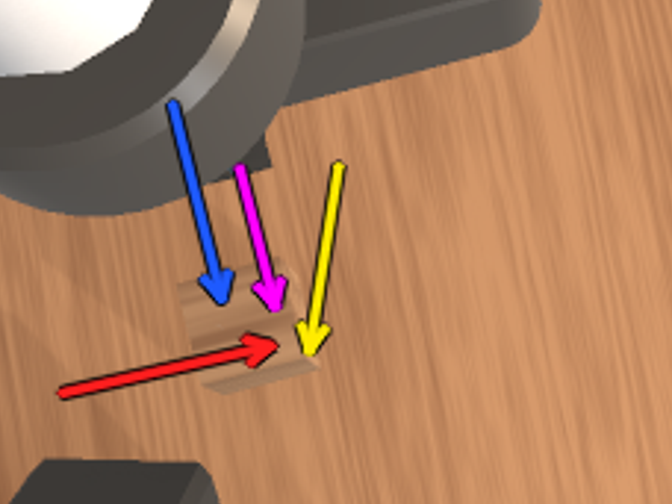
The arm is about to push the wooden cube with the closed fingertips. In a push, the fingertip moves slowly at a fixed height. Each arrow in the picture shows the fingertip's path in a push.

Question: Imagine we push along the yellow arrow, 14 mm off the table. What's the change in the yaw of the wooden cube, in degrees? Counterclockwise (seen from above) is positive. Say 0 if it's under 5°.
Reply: -12
